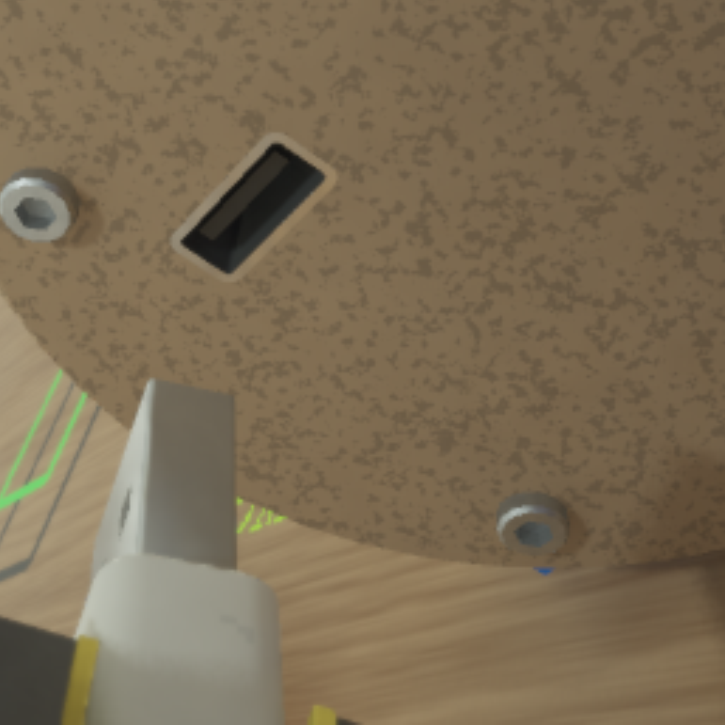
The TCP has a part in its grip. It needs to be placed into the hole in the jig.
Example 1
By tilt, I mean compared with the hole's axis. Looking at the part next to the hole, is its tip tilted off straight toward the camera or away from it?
Its tip is tilted off away from the camera.

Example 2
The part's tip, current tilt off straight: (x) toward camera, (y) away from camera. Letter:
y

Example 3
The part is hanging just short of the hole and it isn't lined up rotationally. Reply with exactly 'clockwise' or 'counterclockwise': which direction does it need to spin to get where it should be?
clockwise

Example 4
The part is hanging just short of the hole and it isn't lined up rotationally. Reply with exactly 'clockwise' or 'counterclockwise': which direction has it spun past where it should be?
counterclockwise

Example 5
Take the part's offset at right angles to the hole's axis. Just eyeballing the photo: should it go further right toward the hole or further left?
It should go further right.

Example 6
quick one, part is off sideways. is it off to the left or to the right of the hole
to the left

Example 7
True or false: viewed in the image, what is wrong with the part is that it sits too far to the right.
False

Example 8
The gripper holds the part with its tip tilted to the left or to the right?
The tip is tilted to the left.

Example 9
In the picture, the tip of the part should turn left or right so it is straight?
right

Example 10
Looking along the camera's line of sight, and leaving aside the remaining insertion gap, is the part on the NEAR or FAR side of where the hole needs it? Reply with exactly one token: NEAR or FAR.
NEAR

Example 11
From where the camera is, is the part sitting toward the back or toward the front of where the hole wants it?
front
